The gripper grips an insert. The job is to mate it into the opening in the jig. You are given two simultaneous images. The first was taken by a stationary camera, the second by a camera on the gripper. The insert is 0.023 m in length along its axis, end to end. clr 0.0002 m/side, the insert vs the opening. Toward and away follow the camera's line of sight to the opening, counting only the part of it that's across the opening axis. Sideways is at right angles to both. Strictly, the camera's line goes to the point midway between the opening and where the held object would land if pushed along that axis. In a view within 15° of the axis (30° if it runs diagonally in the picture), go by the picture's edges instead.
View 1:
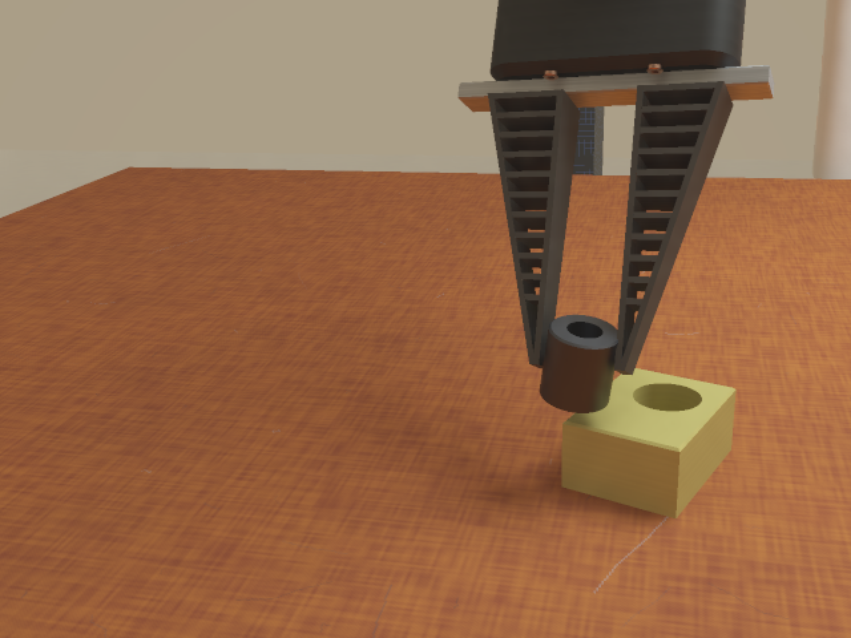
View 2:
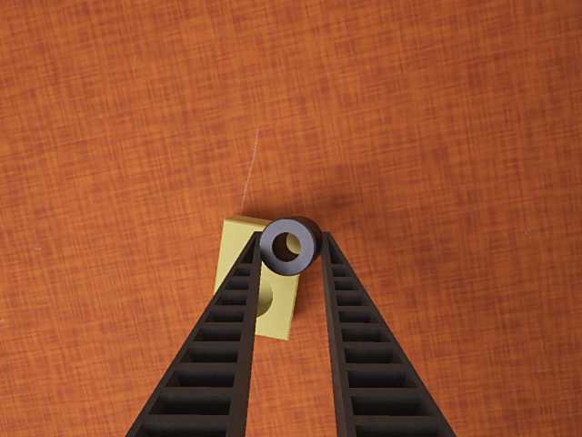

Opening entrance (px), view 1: (667, 396)
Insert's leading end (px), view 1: (574, 394)
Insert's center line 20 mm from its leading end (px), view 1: (583, 339)
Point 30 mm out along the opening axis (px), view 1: (671, 313)
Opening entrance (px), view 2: (249, 295)
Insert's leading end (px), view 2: (298, 241)
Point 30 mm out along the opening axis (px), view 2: (234, 319)
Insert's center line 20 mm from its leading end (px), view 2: (288, 246)
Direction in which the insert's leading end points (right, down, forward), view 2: [0.22, -0.03, 0.97]
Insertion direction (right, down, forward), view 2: [0.07, -0.10, 0.99]
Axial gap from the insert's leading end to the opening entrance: 8.9 mm
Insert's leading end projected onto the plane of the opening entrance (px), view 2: (299, 238)
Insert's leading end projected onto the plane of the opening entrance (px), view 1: (573, 419)
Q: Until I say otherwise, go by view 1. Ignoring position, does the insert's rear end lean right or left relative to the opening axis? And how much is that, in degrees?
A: Right, 7°
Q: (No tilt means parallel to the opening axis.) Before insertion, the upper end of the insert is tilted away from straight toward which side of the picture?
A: Right
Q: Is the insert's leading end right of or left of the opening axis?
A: Left
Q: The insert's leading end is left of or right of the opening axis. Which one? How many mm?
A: Left, 29.9 mm
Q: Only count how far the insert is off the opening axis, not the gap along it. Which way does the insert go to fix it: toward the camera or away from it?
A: Away from the camera, 21.5 mm.
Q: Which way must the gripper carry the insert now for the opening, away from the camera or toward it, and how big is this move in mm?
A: Away from the camera, 21.5 mm.
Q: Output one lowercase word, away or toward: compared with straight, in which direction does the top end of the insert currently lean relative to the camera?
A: toward
